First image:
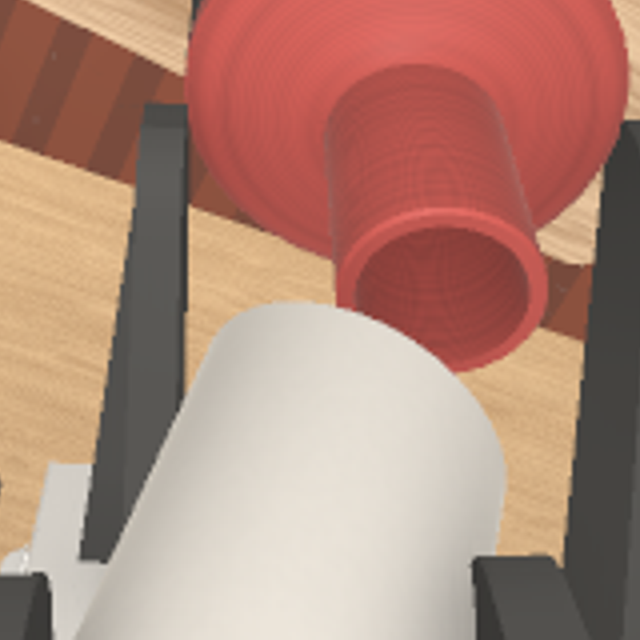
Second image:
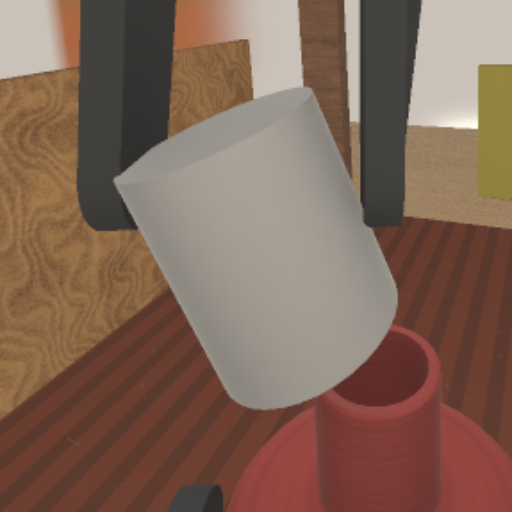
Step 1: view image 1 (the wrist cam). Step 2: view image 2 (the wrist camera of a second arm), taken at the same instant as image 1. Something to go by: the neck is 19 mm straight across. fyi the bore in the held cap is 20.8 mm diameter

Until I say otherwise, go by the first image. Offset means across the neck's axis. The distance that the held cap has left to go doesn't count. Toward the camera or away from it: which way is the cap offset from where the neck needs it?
Away

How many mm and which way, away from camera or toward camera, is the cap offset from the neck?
2.5 mm away from the camera.

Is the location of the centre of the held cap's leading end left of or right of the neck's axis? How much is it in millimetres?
Left, 9.3 mm

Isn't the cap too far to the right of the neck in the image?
No

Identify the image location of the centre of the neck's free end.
[442, 296]

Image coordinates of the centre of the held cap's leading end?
[348, 425]

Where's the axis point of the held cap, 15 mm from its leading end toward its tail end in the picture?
[289, 619]

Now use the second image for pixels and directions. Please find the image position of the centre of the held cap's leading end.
[311, 326]

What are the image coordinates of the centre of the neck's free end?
[376, 363]

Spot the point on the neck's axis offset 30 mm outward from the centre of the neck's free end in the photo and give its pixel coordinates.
[371, 171]

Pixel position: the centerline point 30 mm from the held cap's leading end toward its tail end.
[219, 132]

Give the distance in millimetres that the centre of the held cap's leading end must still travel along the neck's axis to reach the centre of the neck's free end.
9.4 mm

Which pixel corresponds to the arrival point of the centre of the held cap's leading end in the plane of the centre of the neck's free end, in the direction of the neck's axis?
[314, 386]

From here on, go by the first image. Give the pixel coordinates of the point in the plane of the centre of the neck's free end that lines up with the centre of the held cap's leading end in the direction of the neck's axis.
[341, 327]
